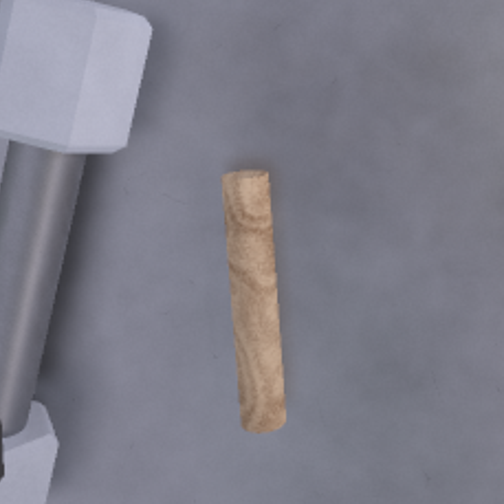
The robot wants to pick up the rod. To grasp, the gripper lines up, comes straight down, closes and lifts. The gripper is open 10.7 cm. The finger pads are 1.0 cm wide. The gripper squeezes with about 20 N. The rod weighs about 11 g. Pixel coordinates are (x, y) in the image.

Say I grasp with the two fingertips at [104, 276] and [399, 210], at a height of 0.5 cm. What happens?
It's held firmly, and lifts cleanly.
